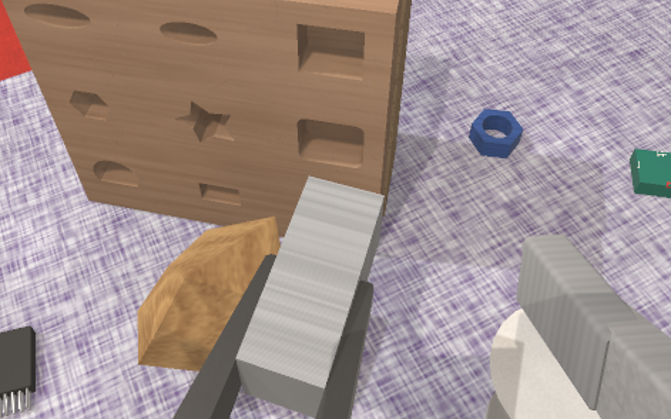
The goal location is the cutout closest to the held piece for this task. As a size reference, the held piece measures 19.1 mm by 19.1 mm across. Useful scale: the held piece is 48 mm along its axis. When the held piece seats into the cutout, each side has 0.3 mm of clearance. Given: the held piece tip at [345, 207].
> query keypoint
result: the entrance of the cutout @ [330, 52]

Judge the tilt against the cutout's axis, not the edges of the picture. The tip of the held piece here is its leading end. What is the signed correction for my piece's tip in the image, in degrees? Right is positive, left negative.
-6°
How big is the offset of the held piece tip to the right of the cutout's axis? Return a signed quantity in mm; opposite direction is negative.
14
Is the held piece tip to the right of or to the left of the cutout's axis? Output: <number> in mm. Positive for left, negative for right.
-14
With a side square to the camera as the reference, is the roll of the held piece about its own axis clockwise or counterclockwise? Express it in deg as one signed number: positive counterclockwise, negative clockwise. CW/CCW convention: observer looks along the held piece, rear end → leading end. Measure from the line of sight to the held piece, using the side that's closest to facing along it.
10
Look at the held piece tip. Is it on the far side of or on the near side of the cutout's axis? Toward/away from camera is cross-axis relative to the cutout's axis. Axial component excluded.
far side
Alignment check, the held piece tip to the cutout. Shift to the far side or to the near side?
near side
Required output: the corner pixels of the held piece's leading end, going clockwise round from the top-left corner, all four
[308, 175], [384, 195], [380, 237], [310, 218]
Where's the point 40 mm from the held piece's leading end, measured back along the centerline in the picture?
[294, 355]
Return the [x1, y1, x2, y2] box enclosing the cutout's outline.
[296, 23, 364, 80]
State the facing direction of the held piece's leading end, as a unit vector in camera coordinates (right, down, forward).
[0.34, -0.70, 0.63]
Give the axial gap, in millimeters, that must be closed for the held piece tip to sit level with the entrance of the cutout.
48 mm
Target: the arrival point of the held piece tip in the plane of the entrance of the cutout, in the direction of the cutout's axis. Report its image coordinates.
[374, 73]
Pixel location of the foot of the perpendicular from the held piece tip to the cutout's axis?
[293, 185]
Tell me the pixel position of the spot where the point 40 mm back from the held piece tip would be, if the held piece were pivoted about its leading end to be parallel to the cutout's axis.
[312, 360]
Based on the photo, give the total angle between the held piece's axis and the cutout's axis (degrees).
6 degrees
